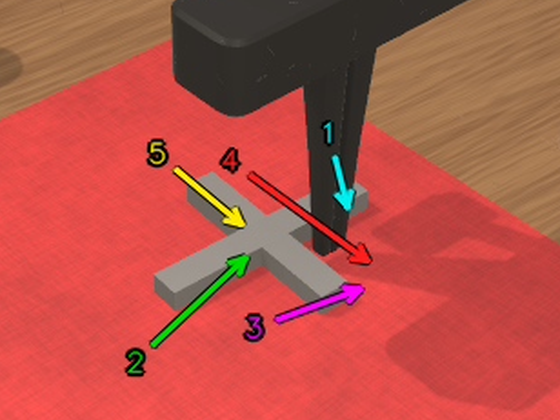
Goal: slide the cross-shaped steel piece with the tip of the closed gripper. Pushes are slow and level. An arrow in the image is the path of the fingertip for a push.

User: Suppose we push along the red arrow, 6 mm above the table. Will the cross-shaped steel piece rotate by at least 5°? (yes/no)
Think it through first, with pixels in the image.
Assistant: The push goes from [250, 175] to [367, 260].
In the image, it goes mostly right.
The center of mass is at [264, 240].
The push's line passes above the center of mass.
Pushing right, above the center of mass, turns it clockwise.
Answer: yes
